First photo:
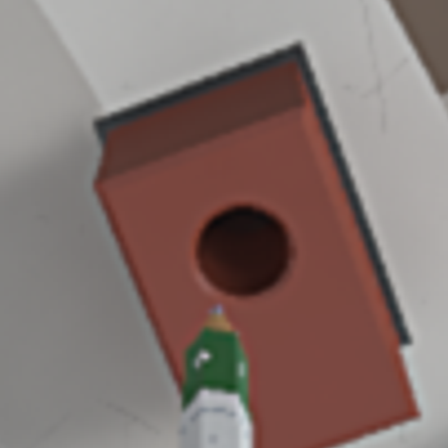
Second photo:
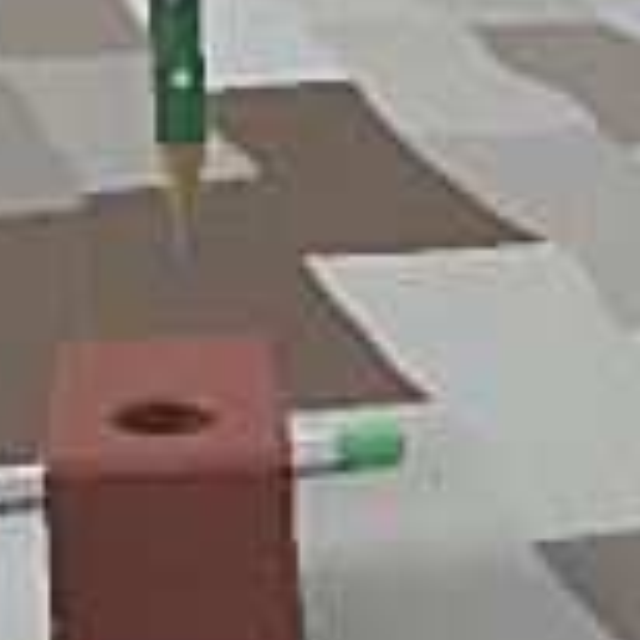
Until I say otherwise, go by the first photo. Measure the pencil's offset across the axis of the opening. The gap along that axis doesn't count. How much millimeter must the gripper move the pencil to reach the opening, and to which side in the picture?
4.0 mm to the right
